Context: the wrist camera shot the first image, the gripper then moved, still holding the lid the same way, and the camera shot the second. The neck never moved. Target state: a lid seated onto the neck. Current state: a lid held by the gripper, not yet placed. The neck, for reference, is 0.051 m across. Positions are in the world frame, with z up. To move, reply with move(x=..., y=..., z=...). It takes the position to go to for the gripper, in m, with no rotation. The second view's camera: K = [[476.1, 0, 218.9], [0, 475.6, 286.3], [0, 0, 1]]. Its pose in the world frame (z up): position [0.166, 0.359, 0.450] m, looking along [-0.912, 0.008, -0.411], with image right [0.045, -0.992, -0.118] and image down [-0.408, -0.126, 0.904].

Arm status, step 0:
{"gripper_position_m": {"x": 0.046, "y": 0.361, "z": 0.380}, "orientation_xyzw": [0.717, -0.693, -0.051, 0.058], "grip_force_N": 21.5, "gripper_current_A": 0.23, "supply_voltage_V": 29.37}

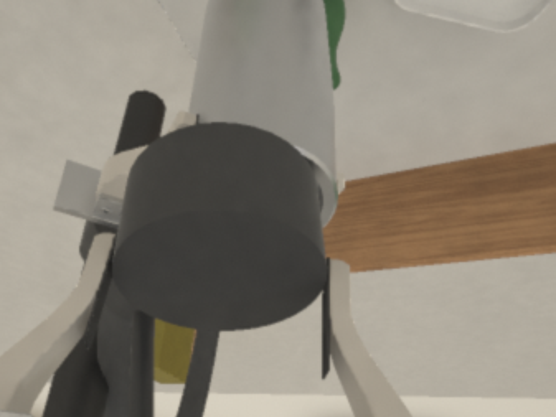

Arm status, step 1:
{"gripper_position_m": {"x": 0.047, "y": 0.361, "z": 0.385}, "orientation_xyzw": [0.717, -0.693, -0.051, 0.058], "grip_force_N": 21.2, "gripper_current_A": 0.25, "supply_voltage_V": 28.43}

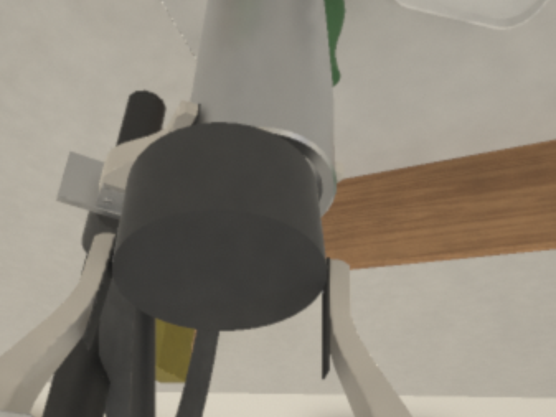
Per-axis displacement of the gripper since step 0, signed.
{"x": 0.001, "y": 0.000, "z": 0.005}
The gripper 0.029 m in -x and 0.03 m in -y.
move(x=0.018, y=0.331, z=0.385)
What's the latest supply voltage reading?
28.43 V
